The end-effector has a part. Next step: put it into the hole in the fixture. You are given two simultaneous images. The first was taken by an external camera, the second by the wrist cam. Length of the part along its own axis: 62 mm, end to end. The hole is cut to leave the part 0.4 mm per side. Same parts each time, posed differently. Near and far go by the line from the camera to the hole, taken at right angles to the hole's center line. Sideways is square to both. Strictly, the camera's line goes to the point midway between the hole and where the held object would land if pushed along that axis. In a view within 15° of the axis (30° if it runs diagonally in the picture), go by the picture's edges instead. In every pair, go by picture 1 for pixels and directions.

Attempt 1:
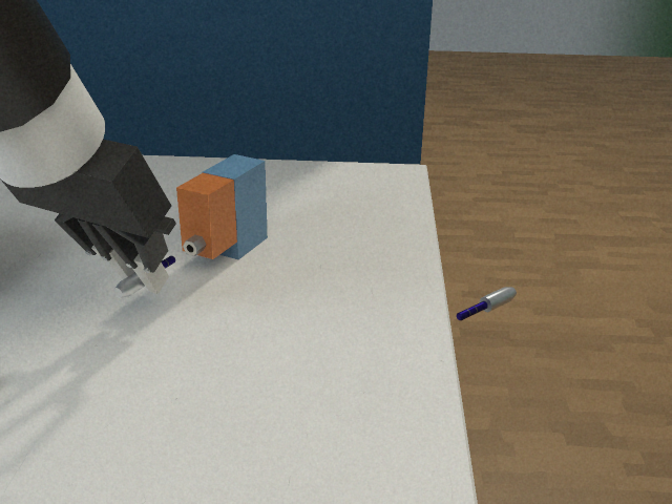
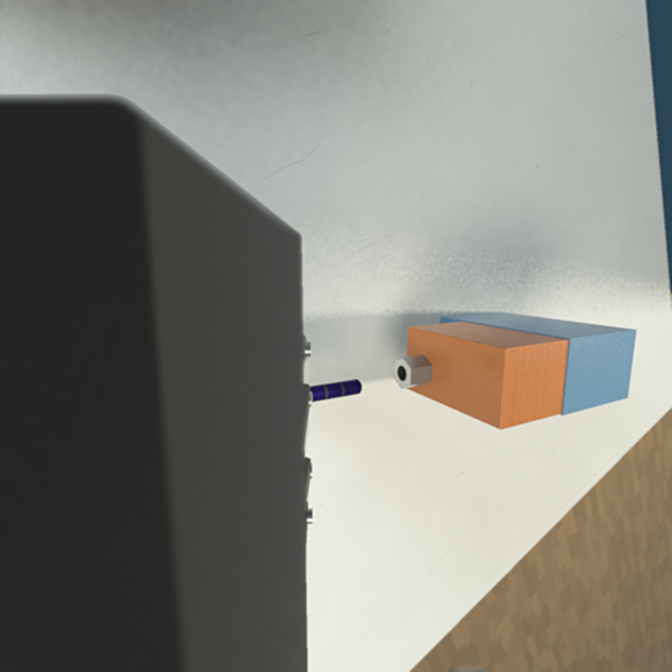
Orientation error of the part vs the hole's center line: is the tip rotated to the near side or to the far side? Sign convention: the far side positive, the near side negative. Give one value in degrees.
1

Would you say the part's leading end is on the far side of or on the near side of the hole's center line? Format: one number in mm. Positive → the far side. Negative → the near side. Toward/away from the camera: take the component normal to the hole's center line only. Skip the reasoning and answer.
-3.2
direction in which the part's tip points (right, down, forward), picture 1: [0.46, -0.39, 0.80]

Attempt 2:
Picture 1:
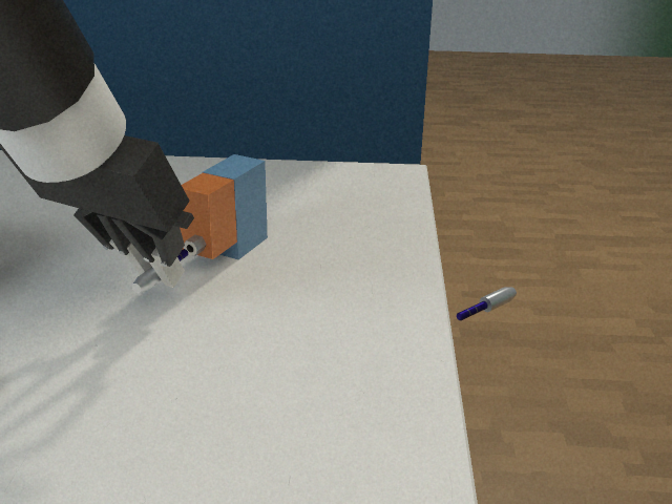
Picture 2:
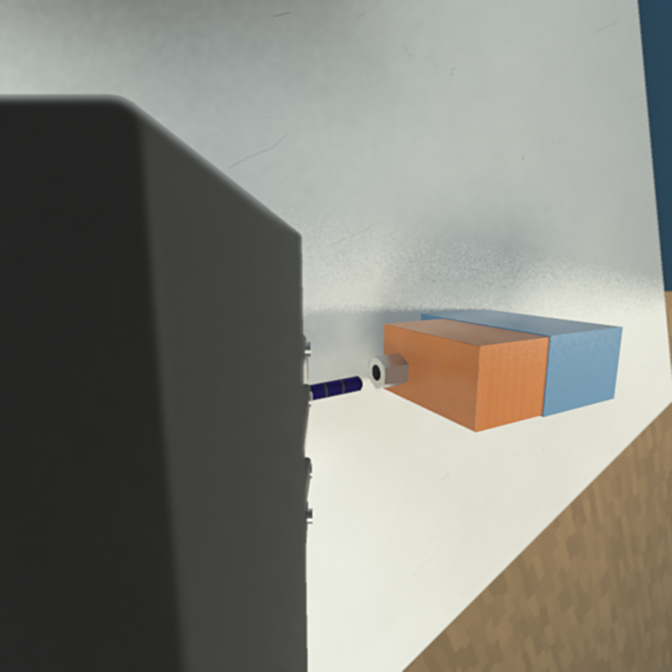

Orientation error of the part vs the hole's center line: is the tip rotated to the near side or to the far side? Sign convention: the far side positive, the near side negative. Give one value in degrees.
2

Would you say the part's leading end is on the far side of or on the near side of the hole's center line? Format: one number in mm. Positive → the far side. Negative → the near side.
-3.4
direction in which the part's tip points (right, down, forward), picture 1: [0.42, -0.43, 0.80]

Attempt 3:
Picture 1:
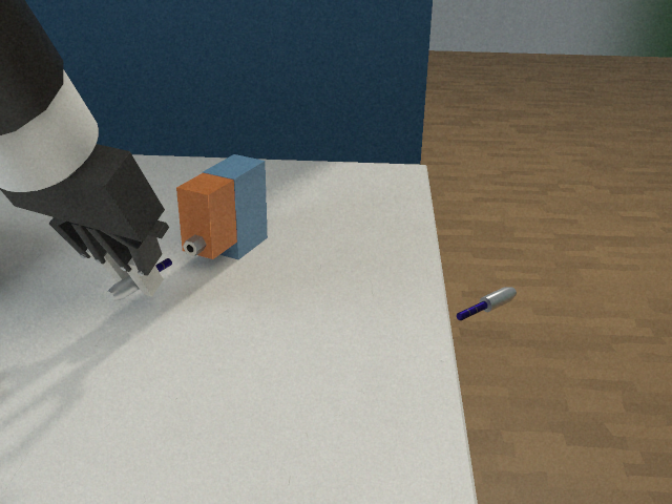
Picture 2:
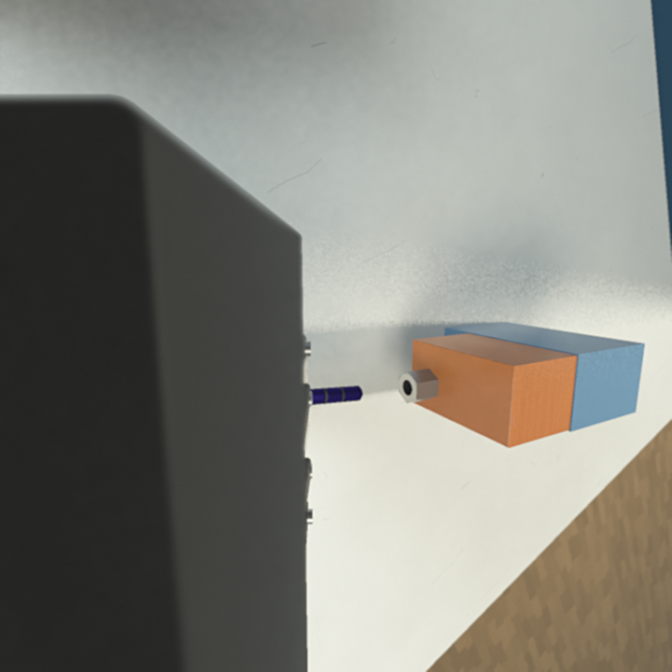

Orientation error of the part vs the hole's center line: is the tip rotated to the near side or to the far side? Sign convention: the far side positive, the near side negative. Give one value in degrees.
-4

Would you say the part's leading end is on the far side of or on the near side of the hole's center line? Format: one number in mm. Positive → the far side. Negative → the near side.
1.0
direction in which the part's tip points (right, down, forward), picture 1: [0.52, -0.40, 0.75]

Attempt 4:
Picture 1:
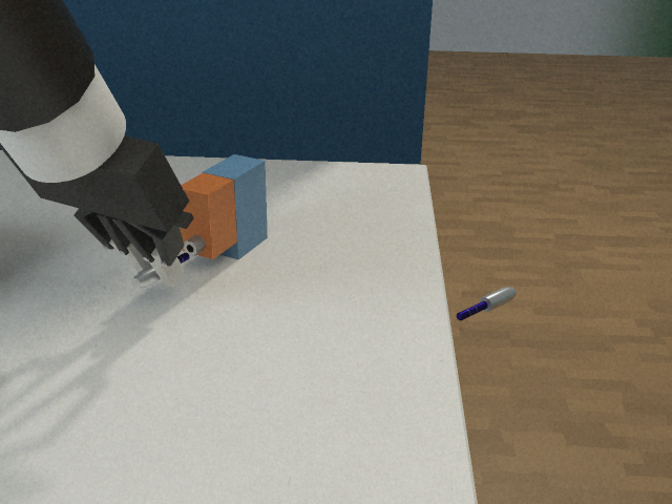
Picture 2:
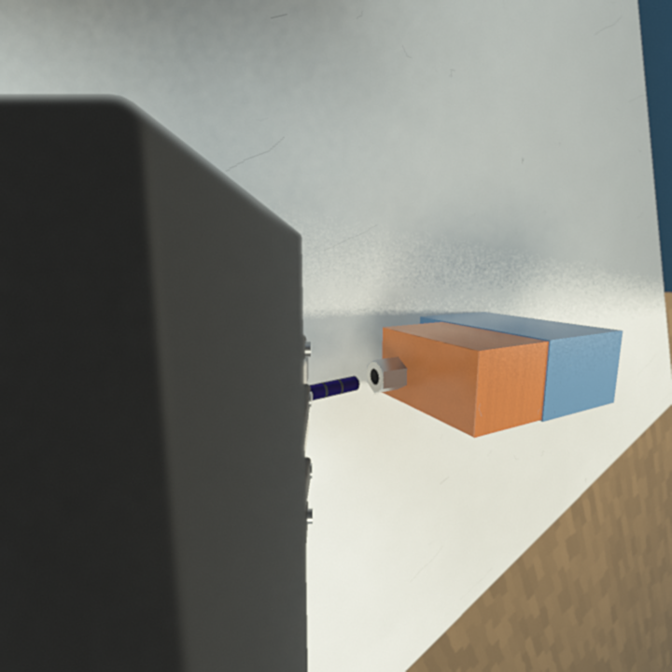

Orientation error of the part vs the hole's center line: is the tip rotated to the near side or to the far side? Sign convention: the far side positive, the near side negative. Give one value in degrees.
5

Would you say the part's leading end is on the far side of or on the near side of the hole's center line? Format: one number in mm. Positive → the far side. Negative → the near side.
-0.2
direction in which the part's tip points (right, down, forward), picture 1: [0.43, -0.32, 0.84]

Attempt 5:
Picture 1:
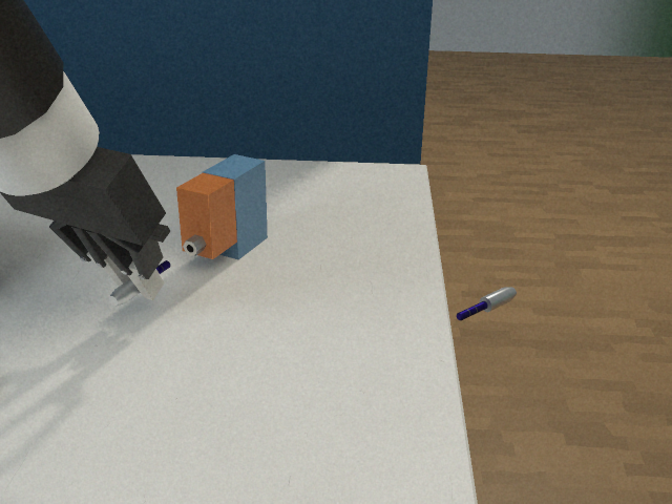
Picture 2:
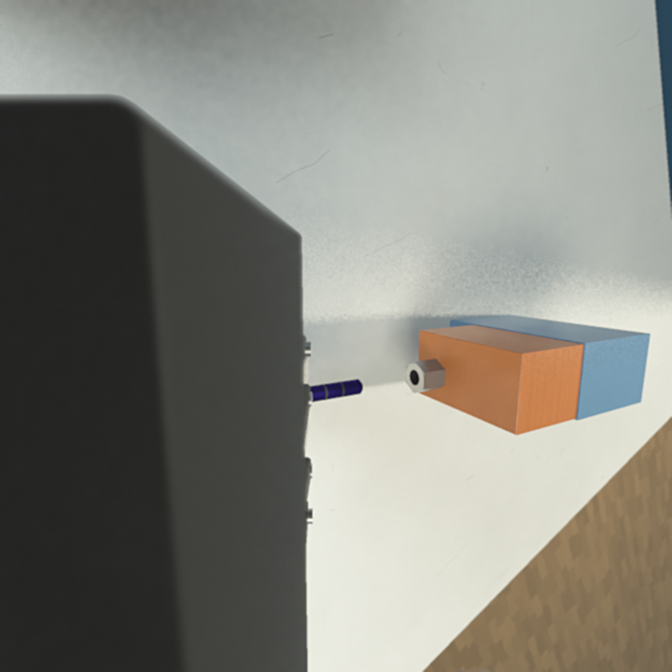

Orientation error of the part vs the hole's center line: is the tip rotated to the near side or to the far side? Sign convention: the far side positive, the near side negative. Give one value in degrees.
0

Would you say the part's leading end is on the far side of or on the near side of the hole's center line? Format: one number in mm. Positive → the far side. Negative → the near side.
0.0
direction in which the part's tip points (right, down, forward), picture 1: [0.45, -0.42, 0.79]
